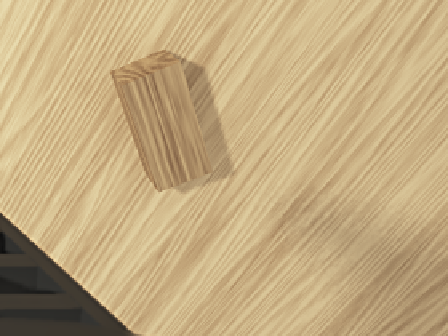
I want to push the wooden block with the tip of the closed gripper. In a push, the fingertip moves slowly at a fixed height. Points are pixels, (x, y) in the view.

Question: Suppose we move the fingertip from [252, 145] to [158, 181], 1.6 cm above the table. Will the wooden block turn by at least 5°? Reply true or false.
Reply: true

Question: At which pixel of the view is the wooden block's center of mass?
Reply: [161, 121]

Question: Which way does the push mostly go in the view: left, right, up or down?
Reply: left
